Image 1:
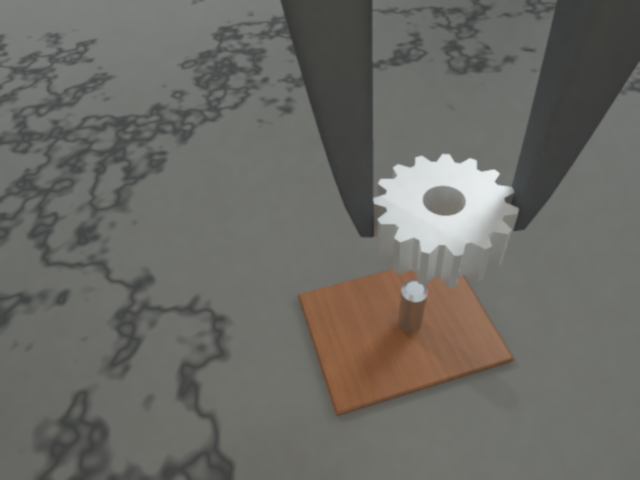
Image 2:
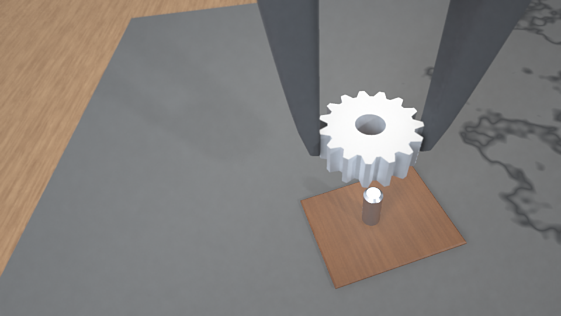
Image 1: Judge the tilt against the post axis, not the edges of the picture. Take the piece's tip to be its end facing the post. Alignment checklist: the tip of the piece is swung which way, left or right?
right
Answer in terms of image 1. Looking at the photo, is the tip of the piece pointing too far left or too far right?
It's pointing too far right.
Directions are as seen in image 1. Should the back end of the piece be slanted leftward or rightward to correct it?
It should be slanted rightward.
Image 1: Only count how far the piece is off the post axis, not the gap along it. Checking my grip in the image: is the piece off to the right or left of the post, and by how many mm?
Right, 4.3 mm
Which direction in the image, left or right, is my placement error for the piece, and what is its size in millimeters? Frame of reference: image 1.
Right, 4.3 mm
